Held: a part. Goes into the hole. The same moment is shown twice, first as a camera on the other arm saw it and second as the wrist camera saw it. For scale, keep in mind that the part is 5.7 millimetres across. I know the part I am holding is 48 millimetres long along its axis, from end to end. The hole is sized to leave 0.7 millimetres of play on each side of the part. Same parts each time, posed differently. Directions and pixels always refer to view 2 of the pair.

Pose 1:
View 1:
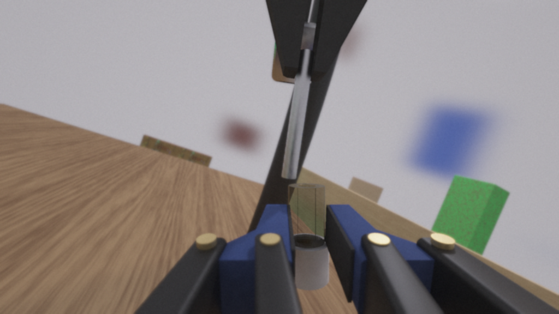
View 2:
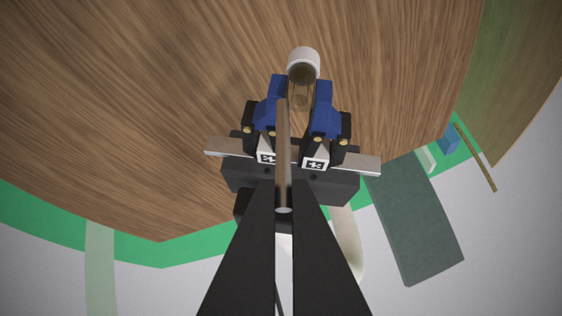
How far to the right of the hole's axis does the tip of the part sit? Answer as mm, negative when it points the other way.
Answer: -7.0

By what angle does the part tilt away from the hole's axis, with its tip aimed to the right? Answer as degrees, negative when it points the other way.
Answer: -8

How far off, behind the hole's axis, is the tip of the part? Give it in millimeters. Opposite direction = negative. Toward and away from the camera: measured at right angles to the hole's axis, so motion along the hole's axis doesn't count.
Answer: -0.1

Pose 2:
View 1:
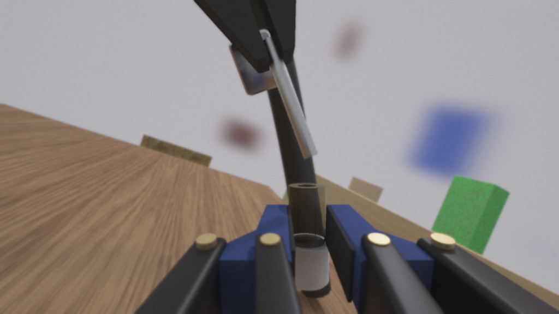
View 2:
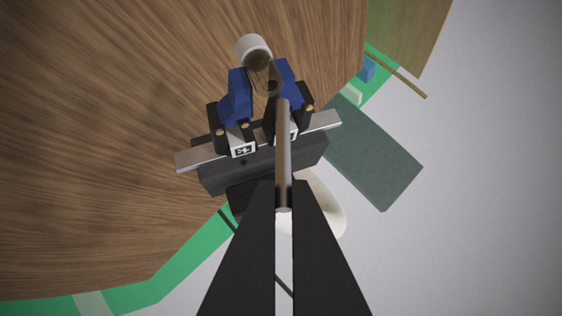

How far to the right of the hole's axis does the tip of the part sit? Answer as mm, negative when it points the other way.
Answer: 1.5

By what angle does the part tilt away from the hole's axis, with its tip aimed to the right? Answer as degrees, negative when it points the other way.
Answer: 19

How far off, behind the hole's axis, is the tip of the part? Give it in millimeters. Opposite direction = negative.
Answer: 0.8

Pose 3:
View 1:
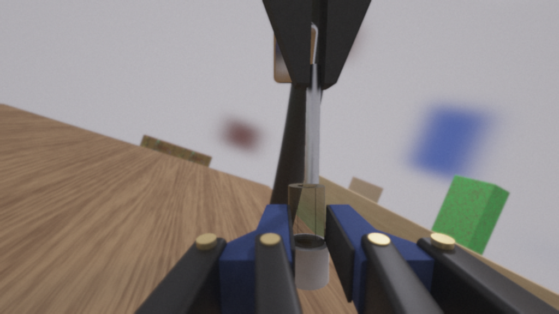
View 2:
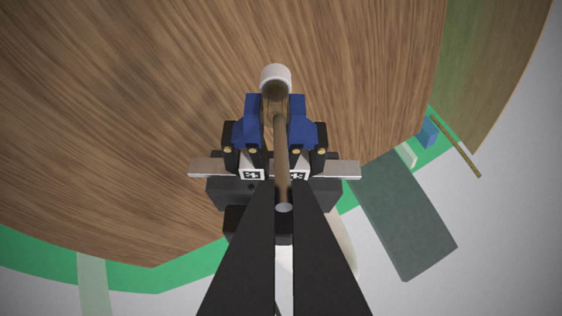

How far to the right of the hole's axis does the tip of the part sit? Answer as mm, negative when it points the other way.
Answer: 2.0

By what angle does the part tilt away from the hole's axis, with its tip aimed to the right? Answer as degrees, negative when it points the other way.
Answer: -2

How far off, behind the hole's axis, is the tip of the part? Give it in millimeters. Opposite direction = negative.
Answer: -0.1

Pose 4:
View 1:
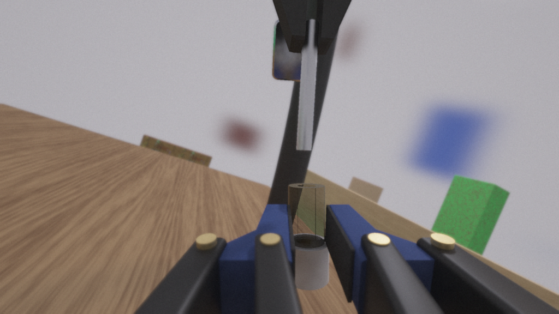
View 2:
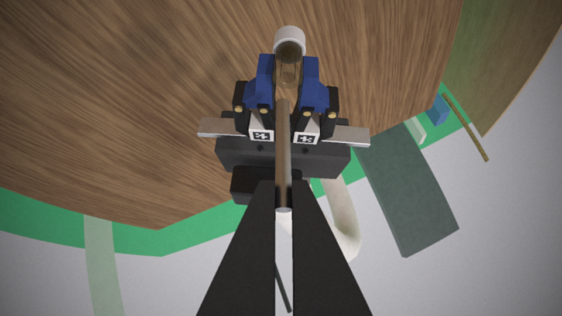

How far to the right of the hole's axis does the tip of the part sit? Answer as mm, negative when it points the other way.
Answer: -1.4

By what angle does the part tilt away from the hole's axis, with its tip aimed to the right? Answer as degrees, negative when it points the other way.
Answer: -3

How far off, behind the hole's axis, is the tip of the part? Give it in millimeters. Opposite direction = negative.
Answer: 2.5
